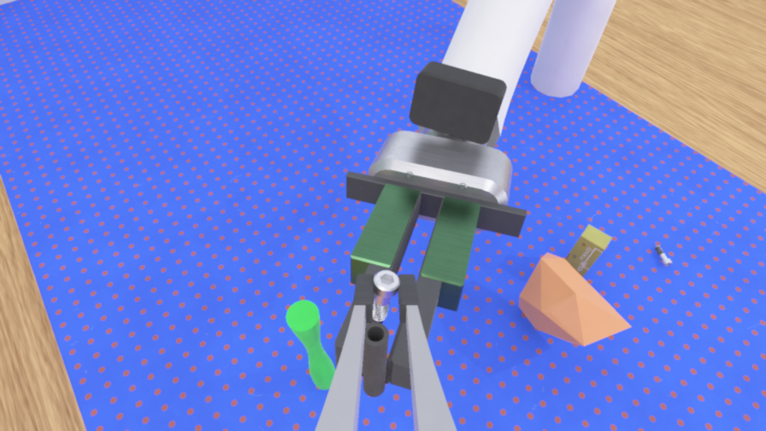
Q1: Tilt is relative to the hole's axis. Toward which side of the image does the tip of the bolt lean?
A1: Left
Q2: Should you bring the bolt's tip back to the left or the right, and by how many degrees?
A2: The right, 6°
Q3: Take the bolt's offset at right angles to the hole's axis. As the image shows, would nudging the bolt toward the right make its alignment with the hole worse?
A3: Yes
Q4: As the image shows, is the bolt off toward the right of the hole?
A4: Yes
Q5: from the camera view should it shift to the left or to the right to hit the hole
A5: to the left
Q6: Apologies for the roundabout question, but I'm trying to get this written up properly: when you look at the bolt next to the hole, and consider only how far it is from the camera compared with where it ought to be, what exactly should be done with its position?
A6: Move it closer to the camera
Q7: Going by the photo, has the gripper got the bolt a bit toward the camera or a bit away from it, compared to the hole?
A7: A bit away from the camera, 2 mm.
